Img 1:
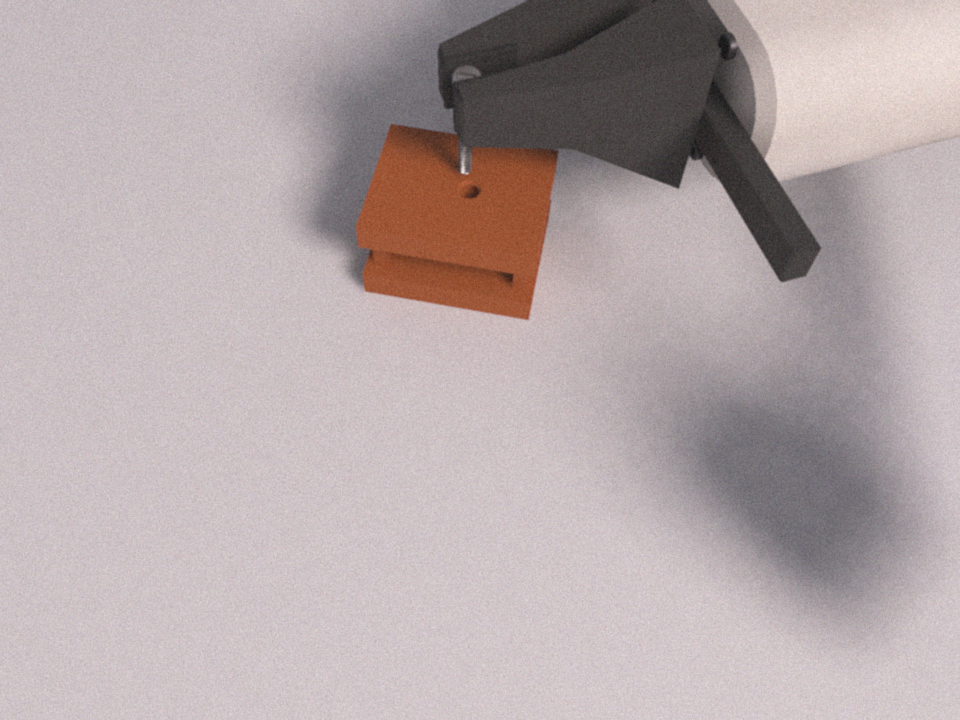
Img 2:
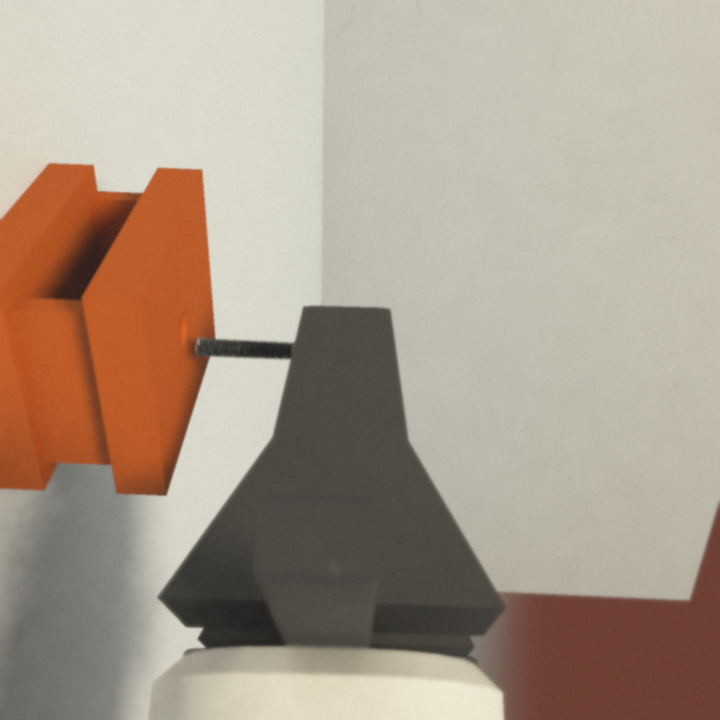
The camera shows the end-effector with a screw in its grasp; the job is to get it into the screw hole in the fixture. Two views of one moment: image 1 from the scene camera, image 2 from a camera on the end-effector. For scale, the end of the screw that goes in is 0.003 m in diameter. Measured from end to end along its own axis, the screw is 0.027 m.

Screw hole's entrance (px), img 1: (469, 189)
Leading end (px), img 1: (464, 169)
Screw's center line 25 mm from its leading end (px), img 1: (466, 83)
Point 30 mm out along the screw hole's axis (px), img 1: (472, 85)
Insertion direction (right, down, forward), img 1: [-0.02, 0.51, 0.86]
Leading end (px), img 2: (197, 347)
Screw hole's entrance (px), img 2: (182, 329)
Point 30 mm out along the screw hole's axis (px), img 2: (387, 338)
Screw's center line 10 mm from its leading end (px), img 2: (263, 349)
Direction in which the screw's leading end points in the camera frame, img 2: [-1.00, -0.04, 0.01]
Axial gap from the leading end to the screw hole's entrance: 1.4 mm
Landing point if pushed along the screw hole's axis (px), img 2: (187, 346)
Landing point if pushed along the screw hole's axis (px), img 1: (464, 174)
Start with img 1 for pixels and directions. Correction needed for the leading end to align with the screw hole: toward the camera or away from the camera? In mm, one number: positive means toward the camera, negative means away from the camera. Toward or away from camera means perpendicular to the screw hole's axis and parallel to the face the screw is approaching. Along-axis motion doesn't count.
4.5
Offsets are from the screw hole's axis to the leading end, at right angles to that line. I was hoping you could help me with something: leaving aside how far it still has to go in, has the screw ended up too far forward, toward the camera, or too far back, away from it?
back
